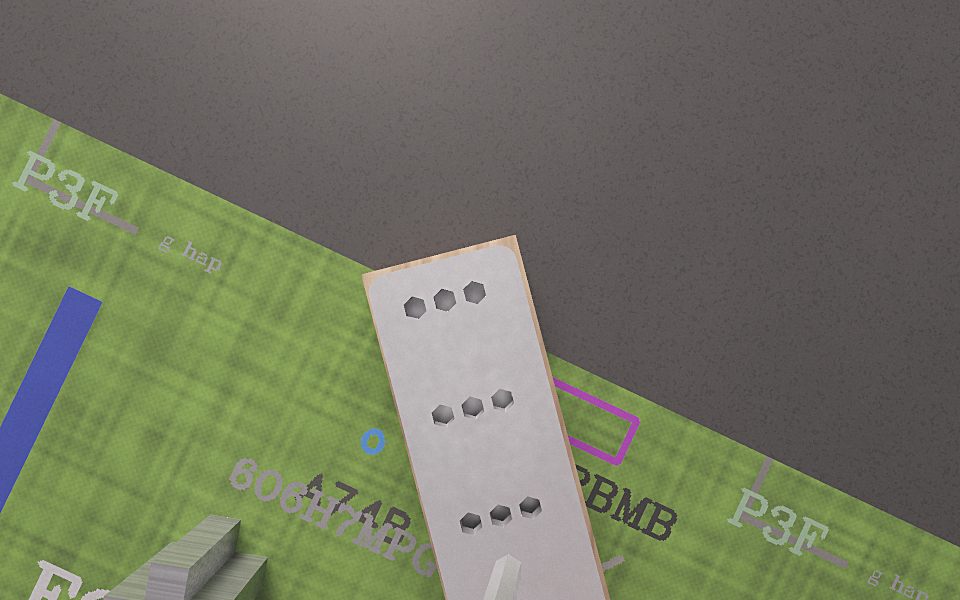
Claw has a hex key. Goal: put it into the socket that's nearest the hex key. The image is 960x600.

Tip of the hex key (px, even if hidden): (508, 568)
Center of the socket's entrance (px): (500, 516)
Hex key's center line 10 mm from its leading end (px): (504, 584)
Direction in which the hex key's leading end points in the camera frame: [0.17, 0.06, 0.98]
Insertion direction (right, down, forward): [-0.02, 0.01, 1.00]
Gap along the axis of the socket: 35.4 mm
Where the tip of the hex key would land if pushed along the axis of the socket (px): (501, 518)
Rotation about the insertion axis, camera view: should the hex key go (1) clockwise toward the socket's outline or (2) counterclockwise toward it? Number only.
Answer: 2
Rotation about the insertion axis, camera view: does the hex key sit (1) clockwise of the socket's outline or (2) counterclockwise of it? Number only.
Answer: 1
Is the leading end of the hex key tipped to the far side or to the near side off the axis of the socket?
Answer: Far side
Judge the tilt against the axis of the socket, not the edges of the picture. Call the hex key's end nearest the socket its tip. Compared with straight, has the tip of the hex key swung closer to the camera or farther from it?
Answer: farther
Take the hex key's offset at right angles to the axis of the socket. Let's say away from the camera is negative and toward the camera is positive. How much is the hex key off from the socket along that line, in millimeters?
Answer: -0.8 mm
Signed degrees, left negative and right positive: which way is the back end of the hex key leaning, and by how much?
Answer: -10°
